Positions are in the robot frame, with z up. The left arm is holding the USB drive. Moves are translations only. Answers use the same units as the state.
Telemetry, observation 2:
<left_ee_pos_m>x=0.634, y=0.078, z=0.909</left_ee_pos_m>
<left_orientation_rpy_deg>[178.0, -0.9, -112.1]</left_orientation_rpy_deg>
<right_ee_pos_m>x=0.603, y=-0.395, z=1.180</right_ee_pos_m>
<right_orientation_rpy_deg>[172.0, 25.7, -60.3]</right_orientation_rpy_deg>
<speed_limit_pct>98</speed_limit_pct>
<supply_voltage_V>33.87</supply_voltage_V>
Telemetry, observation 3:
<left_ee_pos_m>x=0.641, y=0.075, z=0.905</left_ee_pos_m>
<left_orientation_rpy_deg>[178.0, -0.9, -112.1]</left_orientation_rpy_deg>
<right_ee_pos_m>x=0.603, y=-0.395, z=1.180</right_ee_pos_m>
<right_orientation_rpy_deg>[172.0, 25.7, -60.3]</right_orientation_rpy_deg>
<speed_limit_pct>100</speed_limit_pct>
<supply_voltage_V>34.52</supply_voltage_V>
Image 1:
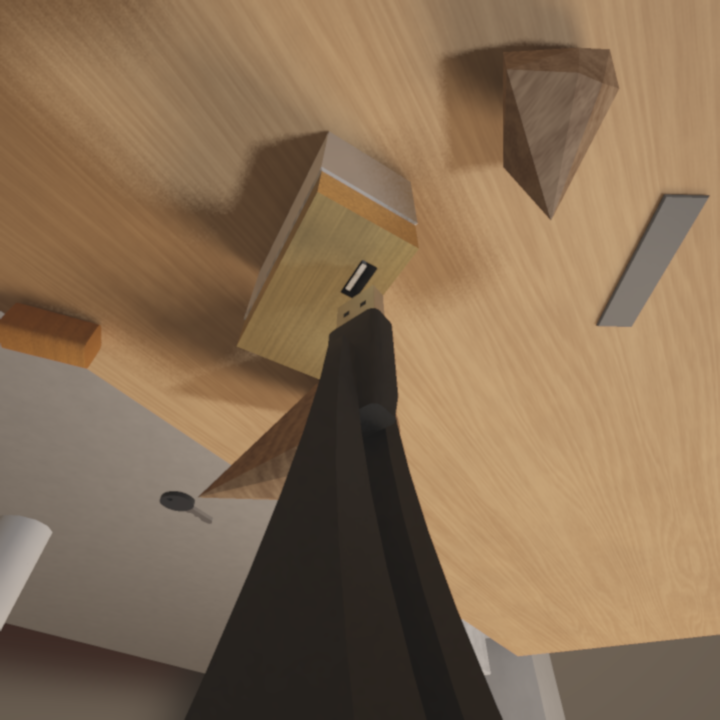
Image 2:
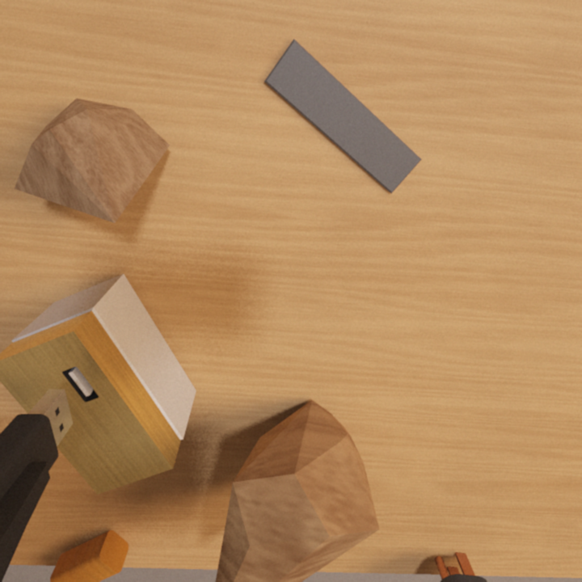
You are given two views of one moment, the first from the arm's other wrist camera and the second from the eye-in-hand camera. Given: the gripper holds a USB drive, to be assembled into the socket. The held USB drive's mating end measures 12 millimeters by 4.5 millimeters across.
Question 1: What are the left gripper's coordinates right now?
x=0.641, y=0.075, z=0.905
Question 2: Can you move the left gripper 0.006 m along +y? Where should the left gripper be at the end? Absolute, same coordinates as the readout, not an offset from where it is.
x=0.641, y=0.081, z=0.905
